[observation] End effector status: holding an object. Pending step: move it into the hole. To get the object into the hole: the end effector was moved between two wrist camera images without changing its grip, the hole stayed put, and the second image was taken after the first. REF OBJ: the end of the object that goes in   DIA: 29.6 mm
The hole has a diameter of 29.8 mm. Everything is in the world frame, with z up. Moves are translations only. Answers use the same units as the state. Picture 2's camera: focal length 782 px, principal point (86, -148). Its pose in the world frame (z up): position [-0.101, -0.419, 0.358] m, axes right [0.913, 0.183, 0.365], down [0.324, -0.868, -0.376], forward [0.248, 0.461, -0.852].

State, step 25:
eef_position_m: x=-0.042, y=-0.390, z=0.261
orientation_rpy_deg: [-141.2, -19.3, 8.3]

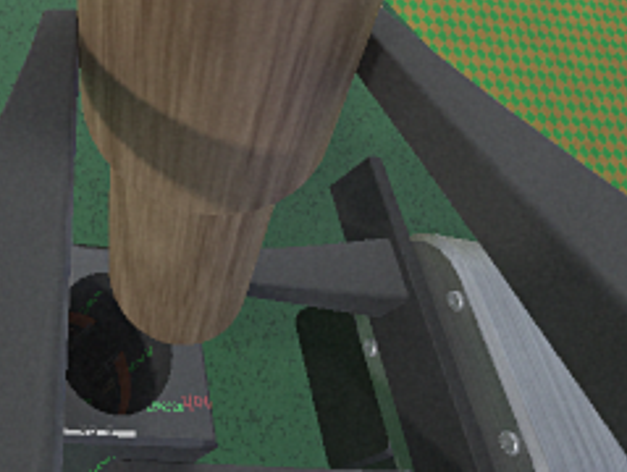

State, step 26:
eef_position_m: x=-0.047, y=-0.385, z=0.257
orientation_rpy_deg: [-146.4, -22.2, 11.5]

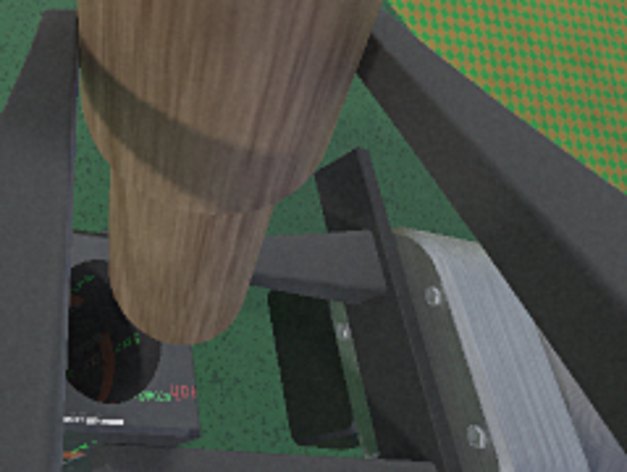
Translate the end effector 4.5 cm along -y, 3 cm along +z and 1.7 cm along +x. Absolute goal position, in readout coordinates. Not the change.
x=-0.030, y=-0.430, z=0.287
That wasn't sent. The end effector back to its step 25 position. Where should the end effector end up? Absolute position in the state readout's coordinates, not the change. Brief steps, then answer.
Now at x=-0.047, y=-0.385, z=0.257
Move by x=0.005, y=-0.005, z=0.004
x: -0.047 + 0.005 = -0.042
y: -0.385 - 0.005 = -0.390
z: 0.257 + 0.004 = 0.261
Answer: x=-0.042, y=-0.390, z=0.261
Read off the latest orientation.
[-146.4, -22.2, 11.5]
